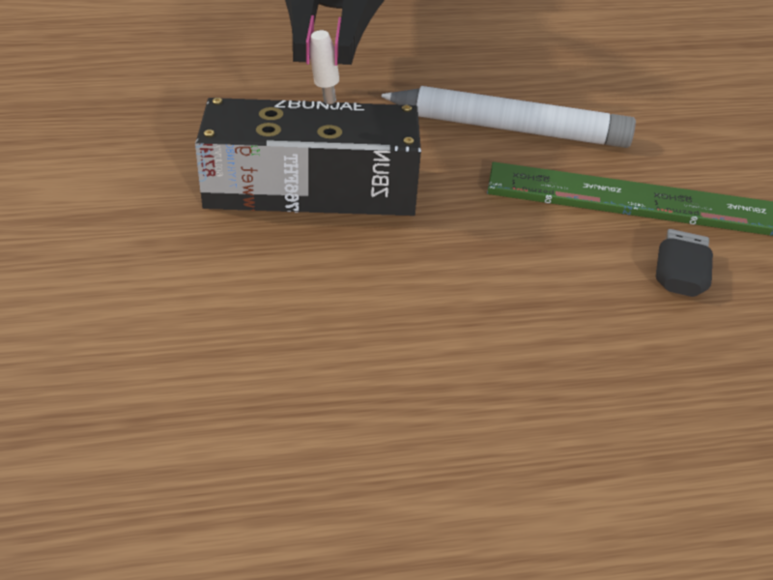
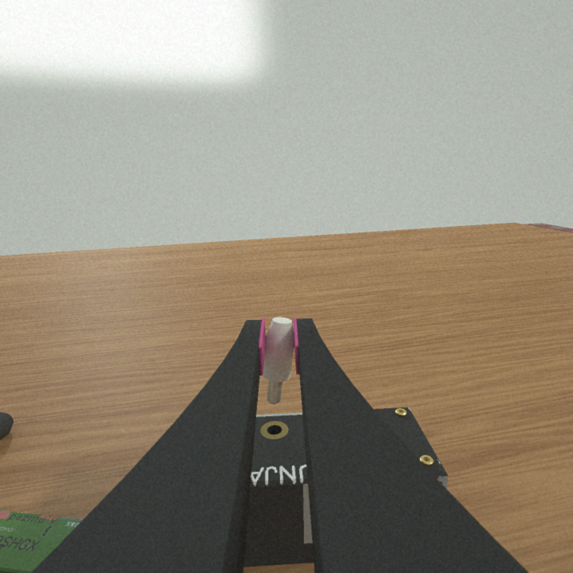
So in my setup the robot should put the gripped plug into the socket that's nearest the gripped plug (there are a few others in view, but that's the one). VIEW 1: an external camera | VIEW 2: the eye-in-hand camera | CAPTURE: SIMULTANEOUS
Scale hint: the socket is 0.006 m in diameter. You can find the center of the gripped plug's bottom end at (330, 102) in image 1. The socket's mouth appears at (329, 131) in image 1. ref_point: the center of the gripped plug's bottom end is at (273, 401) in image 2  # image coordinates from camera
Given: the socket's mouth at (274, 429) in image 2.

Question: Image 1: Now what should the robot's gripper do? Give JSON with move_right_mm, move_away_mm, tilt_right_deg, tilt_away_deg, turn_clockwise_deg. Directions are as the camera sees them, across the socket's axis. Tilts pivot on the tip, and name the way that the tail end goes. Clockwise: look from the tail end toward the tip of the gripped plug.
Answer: {"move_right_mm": 0.0, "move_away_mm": -1.7, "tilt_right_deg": 8, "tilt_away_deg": 4, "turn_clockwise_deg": 0}
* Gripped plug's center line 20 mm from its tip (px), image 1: (324, 62)
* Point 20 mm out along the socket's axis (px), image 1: (330, 92)
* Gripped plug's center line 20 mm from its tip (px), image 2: (278, 352)
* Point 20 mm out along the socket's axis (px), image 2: (272, 385)
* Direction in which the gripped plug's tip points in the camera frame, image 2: [-0.11, 0.97, 0.23]
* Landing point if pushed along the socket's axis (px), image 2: (274, 432)
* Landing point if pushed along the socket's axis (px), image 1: (329, 129)

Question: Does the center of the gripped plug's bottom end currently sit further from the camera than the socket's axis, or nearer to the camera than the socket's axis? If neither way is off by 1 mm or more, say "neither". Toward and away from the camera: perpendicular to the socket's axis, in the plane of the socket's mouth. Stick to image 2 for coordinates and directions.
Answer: Nearer

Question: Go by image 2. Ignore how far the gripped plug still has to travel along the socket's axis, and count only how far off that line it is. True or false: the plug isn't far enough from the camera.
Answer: True
